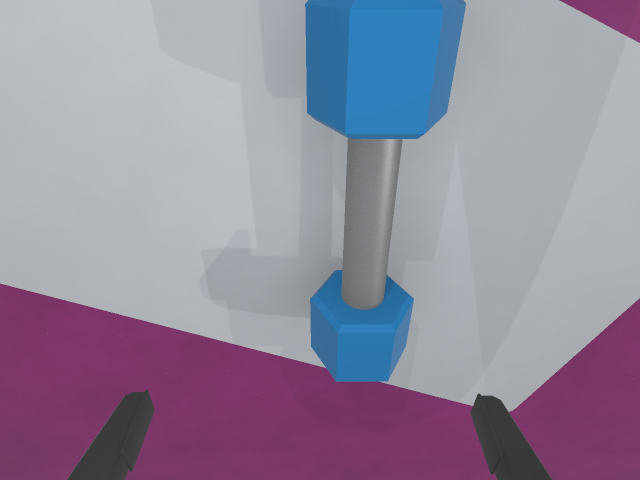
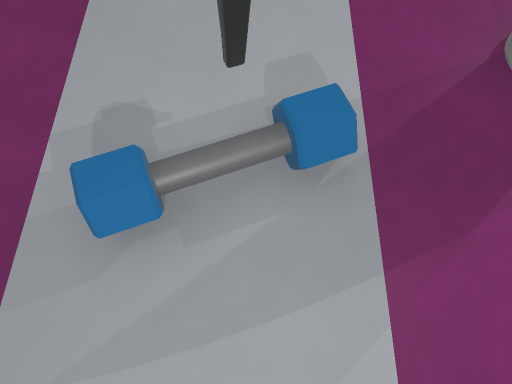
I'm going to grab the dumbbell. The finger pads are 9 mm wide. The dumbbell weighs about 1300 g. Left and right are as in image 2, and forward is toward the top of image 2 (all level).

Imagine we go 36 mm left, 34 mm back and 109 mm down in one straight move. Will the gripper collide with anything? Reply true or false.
false
